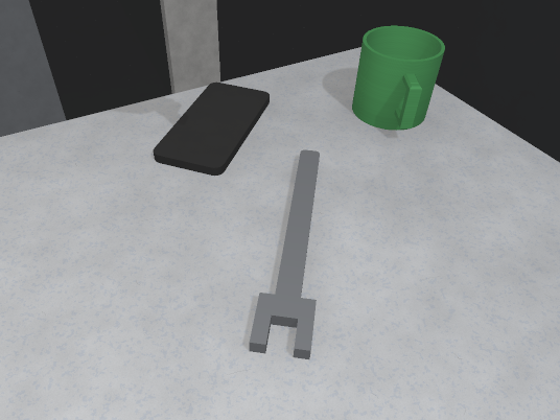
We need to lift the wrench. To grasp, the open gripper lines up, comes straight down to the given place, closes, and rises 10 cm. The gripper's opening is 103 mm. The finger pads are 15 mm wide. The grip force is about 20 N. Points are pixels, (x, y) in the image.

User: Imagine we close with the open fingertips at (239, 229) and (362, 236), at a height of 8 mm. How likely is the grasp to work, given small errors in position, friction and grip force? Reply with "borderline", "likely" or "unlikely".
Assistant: borderline
